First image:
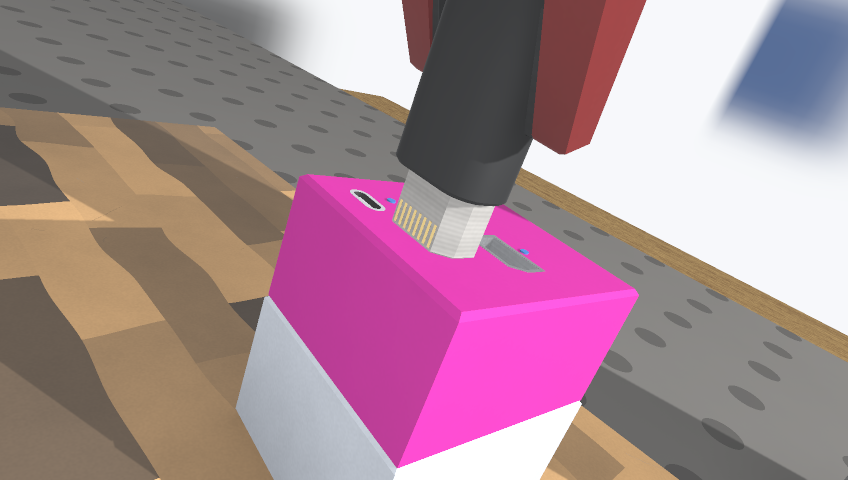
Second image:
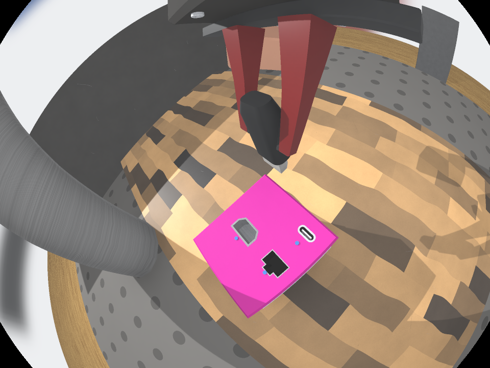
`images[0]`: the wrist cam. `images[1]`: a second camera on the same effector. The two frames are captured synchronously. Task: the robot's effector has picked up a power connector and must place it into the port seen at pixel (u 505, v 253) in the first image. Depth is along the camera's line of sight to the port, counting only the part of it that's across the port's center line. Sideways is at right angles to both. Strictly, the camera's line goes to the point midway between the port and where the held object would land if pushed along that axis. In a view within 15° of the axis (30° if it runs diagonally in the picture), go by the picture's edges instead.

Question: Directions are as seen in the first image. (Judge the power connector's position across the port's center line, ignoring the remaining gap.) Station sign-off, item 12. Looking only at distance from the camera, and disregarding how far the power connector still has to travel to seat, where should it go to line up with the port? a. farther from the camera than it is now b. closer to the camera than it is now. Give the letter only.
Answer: a

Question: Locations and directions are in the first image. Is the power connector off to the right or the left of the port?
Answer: It's off to the left.

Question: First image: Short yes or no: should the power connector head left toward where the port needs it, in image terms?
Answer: No
